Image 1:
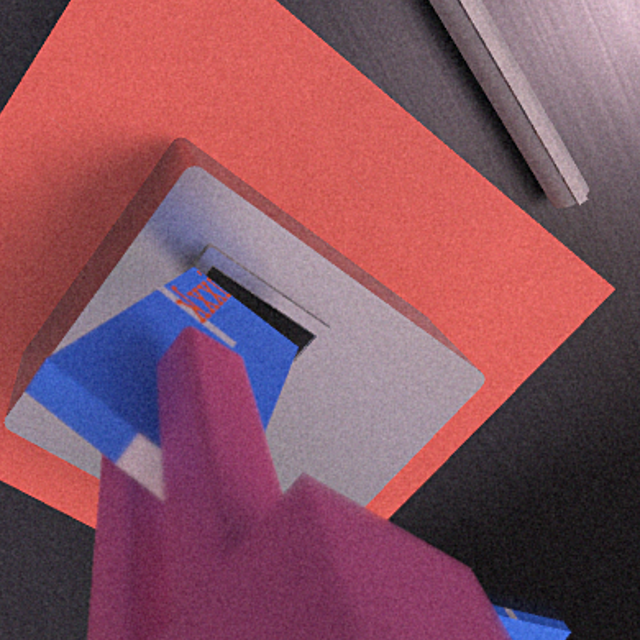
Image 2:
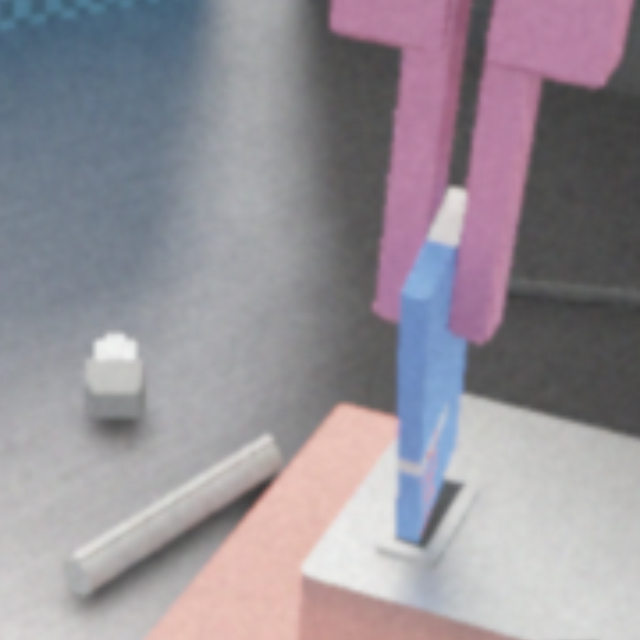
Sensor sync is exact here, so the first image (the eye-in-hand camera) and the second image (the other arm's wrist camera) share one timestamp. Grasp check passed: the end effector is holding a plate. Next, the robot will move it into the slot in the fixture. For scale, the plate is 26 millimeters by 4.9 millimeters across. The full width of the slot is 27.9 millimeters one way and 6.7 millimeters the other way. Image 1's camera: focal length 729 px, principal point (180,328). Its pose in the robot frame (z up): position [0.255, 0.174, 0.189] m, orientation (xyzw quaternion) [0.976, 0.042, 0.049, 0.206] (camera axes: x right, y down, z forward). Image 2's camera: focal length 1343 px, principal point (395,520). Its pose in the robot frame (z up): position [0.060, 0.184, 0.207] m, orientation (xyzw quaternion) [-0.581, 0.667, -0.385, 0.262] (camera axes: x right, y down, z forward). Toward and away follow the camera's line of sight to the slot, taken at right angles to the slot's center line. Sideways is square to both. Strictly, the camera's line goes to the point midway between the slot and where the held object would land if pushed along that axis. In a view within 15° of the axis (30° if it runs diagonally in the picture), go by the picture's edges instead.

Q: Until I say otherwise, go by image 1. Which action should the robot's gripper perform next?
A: Swing the plate's rear end 13° right and 17° away from the camera, pivoting on its tip. Shift the plate 3.2 mm right and 5.4 mm away from the camera. Then push it straight in.
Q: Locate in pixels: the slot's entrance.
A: (255,314)
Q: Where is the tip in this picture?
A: (238,315)
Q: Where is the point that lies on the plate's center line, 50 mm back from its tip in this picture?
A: (173,393)
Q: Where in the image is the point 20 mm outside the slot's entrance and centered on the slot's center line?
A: (273,356)
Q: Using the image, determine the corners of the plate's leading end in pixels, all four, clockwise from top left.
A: (194,266), (298,347), (283,365), (180,285)
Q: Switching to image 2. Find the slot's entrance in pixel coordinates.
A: (431,510)
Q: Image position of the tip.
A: (426,489)
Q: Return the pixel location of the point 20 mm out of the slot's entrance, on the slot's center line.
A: (442,430)
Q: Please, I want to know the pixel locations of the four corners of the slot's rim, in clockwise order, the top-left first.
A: (436,474), (465,482), (425,548), (394,540)
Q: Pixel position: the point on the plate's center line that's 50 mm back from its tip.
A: (435,324)
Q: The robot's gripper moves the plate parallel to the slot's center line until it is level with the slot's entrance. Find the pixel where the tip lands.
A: (421,525)
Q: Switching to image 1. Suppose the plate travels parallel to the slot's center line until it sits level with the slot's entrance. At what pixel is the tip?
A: (232,299)
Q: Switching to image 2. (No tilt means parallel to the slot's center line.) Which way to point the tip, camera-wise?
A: Toward the camera.
